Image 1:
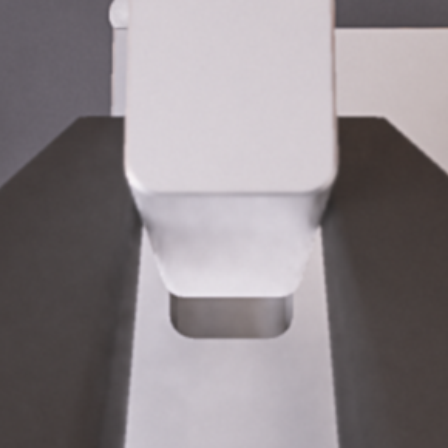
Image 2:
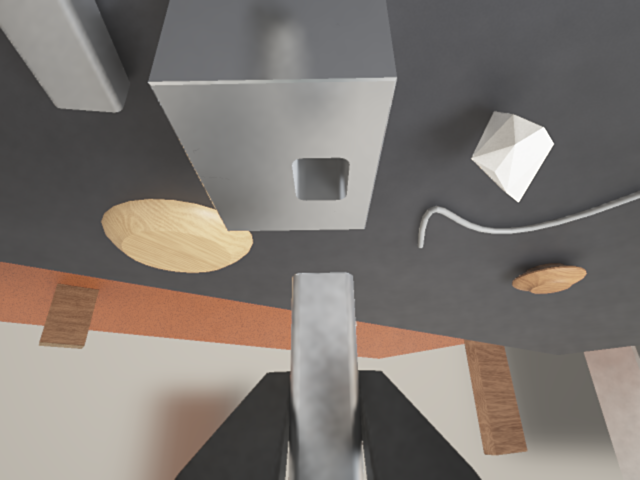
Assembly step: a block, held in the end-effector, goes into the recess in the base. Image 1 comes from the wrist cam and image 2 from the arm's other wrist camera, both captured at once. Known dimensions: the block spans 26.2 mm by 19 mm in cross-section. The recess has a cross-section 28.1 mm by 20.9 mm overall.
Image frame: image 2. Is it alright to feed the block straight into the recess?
Yes. It's lined up and straight, so slide it straight in.
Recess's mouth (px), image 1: [231, 255]
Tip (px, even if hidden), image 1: [232, 202]
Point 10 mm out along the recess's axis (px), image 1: [231, 245]
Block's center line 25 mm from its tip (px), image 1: [231, 155]
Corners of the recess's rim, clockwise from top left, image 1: [170, 175], [292, 175], [293, 338], [168, 338]
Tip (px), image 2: [322, 286]
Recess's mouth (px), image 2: [321, 181]
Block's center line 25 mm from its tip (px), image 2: [324, 363]
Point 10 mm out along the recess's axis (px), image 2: [321, 203]
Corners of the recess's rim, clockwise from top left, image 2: [291, 158], [350, 157], [346, 200], [296, 200]
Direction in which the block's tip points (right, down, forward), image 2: [-0.02, -0.91, 0.42]
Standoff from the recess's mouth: 4.27 cm
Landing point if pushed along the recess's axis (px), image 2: [320, 180]
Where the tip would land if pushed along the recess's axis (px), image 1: [232, 256]
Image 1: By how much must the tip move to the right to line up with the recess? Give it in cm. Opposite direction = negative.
-0.01
